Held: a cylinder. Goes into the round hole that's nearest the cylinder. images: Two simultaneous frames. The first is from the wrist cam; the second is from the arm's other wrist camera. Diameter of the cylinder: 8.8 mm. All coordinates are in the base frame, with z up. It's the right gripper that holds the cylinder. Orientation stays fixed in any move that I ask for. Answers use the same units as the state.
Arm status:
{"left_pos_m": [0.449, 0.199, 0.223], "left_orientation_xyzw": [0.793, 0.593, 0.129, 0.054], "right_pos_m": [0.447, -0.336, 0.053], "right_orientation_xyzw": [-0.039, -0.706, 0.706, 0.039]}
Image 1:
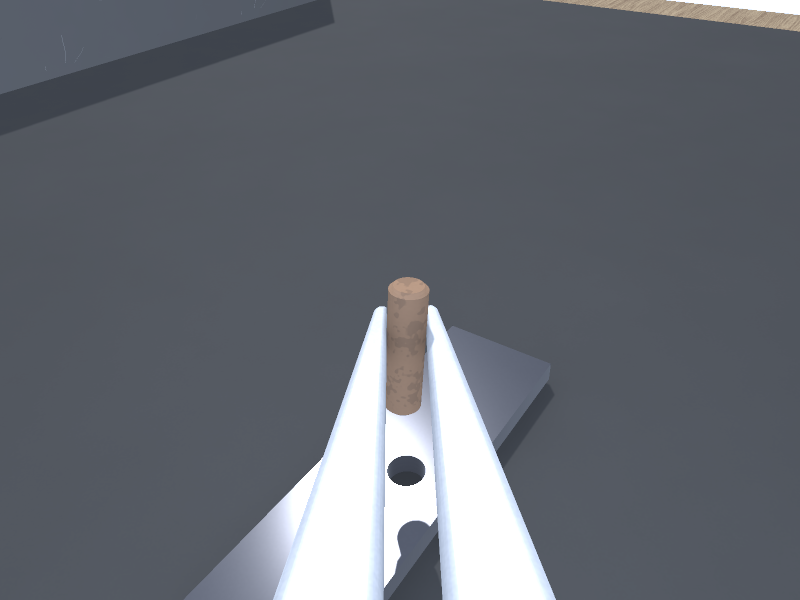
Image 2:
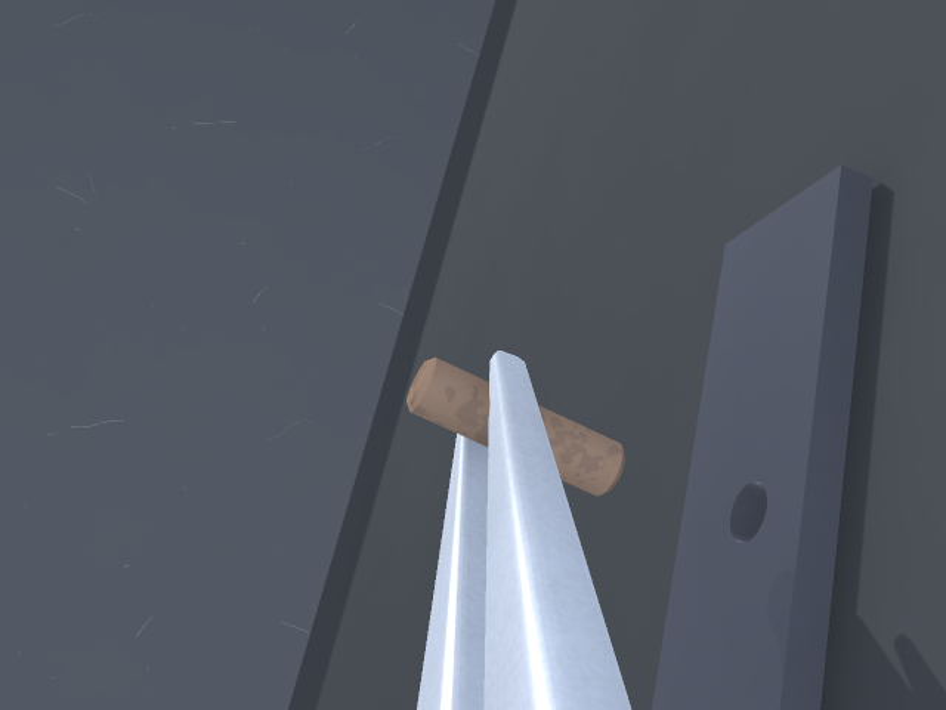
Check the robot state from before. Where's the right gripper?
[0.447, -0.336, 0.053]
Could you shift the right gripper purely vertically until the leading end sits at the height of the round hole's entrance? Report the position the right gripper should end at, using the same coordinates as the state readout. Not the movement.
[0.447, -0.336, 0.029]
